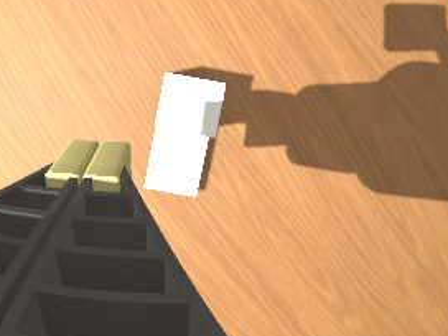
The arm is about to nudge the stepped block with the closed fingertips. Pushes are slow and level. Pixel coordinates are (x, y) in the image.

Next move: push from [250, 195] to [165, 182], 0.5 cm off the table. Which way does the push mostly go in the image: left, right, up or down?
left

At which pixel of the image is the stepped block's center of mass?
[184, 120]

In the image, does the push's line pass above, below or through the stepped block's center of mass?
Below it

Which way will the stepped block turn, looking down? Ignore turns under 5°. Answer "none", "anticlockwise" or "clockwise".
clockwise
